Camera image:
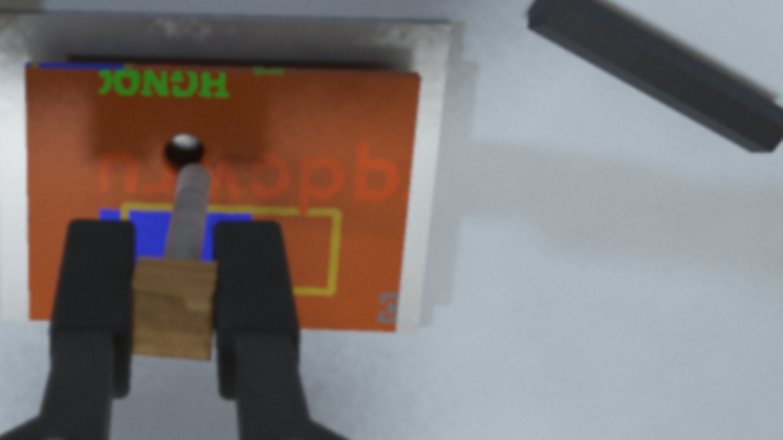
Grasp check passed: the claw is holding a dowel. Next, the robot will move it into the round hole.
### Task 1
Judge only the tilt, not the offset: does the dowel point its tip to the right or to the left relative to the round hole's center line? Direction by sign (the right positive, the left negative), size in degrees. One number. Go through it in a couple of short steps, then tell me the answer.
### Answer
Tip at (194,179)
30 mm back along its center line: (181,264)
If it were straight, that would be at (198,266)
The difference has a component of 17.0 px to the left
At about 6.42 px/mm, that's 17.0 / 6.42 = 2.6 mm
Its back end leans asin(2.6 / 30) = 5° that way, so its tip points to the right
So: 5

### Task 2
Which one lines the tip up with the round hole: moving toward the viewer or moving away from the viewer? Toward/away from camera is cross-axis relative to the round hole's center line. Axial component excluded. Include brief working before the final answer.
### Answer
Tip at (194,179), round hole at (185,155)
Gap along the axis ≈ 6.3 mm
Pushed straight in, it lands at (194,164)
Its miss has a component of 8.6 px away from the viewer
Scale that way ≈ 4.88 px/mm
Offset = 8.6 / 4.88 = 1.8 mm
So: toward

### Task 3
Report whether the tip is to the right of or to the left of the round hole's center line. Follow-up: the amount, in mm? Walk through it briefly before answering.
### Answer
Tip at (194,179), round hole at (185,155)
Gap along the axis ≈ 6.3 mm
Pushed straight in, it lands at (194,164)
Its miss has a component of 9.1 px to the right
Scale that way ≈ 5.37 px/mm
Offset = 9.1 / 5.37 = 1.7 mm
So: right, 1.7 mm
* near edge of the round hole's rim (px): (184,136)
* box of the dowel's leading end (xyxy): [178, 164, 211, 194]
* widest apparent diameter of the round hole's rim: 42 px
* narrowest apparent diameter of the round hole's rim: 38 px
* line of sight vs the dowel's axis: 26°
